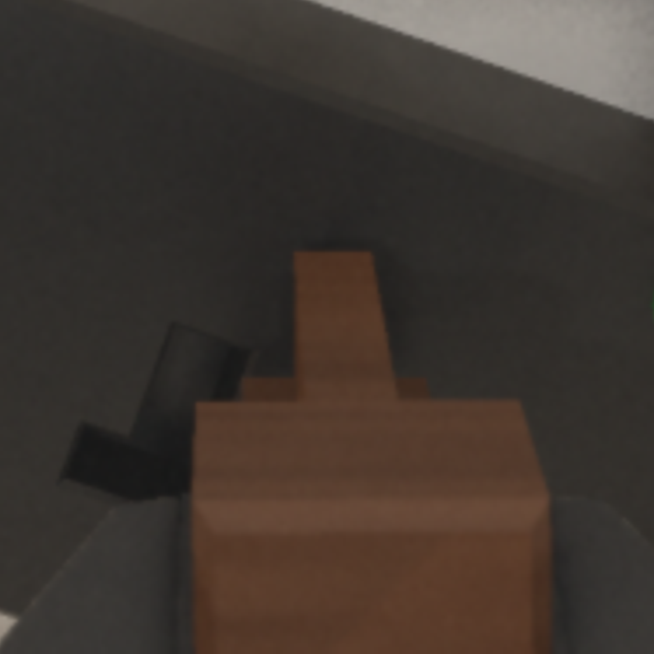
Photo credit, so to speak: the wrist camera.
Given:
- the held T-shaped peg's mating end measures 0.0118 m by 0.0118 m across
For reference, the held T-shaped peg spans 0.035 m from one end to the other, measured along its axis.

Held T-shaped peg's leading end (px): (333, 336)
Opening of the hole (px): (182, 426)
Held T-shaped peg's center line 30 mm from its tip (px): (366, 616)
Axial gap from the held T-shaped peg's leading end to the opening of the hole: 2.9 mm
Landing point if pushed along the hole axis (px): (328, 316)
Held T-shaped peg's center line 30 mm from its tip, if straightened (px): (397, 619)
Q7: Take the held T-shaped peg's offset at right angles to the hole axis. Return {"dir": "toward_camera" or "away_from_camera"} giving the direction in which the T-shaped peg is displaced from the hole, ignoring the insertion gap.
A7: {"dir": "toward_camera"}
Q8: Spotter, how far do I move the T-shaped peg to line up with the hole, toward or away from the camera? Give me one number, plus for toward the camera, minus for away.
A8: -6.1 mm
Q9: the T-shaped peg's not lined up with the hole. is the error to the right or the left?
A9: to the right
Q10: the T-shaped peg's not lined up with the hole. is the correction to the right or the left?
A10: to the left
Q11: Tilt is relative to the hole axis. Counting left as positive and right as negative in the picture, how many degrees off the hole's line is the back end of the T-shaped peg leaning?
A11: 3°
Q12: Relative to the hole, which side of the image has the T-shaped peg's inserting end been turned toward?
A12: Right
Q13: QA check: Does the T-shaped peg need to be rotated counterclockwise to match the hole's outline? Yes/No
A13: No
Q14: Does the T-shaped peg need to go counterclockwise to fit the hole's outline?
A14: No
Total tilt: 3°
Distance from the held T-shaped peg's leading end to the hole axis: 12.3 mm
